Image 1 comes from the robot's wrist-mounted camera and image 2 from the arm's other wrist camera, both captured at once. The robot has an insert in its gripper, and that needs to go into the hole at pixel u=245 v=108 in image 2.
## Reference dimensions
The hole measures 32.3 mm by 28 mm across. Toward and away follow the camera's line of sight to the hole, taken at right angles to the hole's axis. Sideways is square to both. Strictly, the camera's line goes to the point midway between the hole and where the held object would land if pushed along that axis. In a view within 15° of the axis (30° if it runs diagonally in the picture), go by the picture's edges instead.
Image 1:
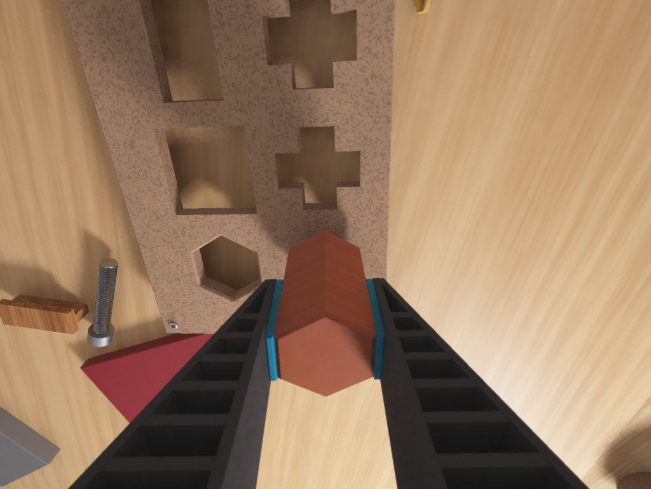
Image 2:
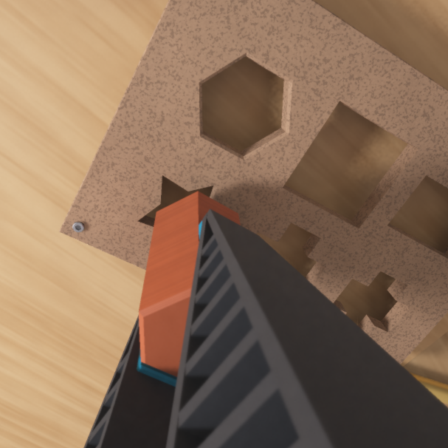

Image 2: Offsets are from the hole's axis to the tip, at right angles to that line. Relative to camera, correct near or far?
Near

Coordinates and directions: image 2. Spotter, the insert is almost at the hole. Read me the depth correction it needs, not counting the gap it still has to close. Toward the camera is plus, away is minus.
+34.3 mm

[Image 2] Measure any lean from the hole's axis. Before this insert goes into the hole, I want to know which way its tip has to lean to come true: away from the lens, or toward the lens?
Away from the lens

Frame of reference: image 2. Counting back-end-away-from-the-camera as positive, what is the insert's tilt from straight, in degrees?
3 degrees

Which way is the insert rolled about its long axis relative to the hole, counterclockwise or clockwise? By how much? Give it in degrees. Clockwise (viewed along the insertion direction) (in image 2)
2° clockwise

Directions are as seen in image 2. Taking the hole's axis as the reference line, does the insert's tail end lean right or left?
left
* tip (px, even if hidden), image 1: (324, 264)
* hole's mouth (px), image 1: (226, 269)
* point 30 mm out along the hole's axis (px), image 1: (200, 312)
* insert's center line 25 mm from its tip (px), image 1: (324, 300)
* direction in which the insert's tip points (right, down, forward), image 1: [-0.01, -0.45, 0.89]
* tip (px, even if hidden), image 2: (196, 231)
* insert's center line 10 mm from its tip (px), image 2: (196, 246)
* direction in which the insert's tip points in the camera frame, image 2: [-0.01, -0.45, 0.89]
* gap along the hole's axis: 5.8 mm
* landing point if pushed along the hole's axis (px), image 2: (196, 224)
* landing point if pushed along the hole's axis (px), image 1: (325, 257)
